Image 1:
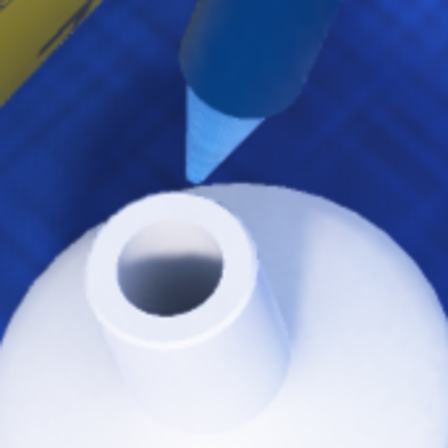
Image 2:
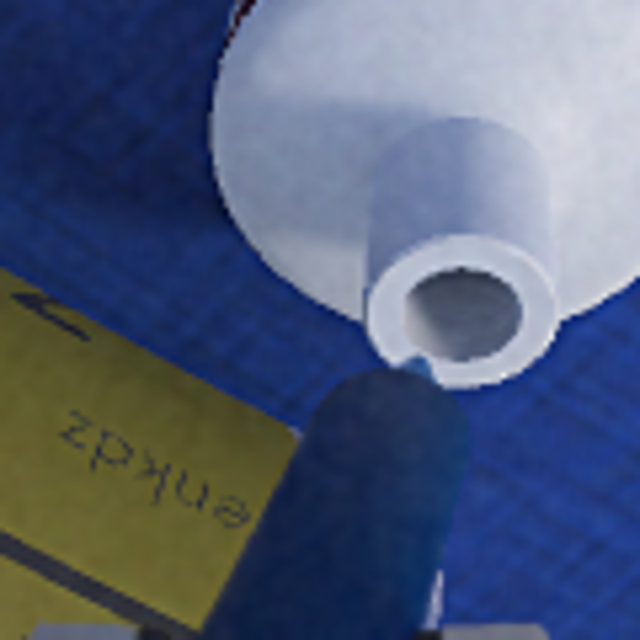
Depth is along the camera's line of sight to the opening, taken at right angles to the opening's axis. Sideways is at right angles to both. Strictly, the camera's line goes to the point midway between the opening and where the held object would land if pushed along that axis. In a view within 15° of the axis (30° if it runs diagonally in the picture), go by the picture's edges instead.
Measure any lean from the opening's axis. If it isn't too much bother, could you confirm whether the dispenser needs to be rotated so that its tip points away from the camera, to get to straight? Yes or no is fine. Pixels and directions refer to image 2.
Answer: No

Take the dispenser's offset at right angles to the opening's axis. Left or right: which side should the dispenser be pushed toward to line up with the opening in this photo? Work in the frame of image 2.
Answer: right

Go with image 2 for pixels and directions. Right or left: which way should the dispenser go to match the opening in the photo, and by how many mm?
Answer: Right, 3 mm

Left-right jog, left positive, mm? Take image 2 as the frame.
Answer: -3 mm

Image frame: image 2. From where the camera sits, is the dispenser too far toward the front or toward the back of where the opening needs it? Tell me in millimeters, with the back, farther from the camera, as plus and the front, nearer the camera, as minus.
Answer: -4 mm

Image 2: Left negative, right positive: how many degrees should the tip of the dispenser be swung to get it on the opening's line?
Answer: -4°
